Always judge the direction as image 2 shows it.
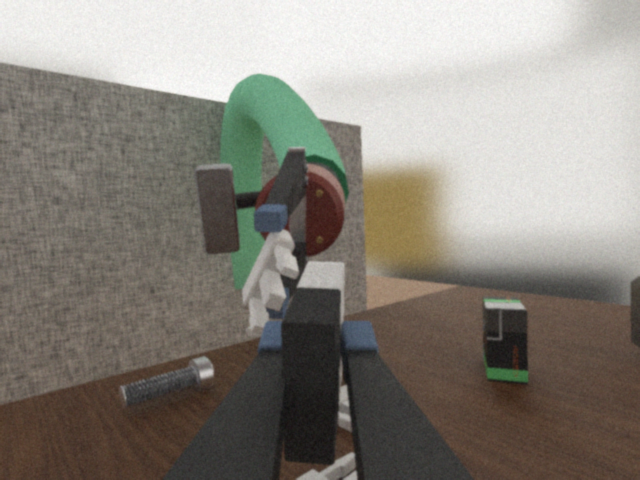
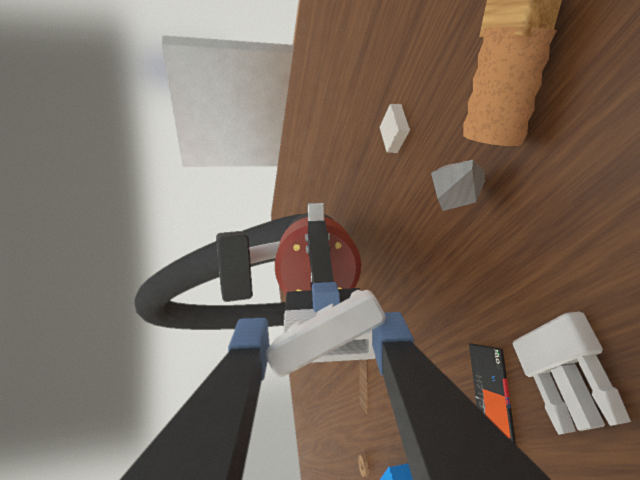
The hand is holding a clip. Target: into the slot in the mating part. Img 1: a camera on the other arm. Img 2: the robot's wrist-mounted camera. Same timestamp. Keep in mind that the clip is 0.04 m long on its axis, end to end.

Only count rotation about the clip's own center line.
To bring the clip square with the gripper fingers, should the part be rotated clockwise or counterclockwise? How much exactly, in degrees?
26 degrees clockwise
